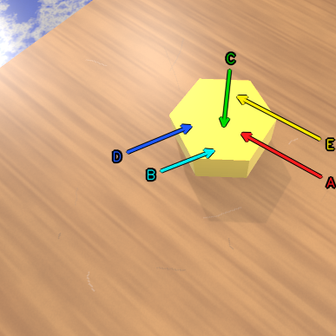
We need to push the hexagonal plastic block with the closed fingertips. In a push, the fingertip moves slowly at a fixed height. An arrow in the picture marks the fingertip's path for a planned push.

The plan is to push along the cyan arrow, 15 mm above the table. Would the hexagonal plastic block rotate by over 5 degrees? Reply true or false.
true
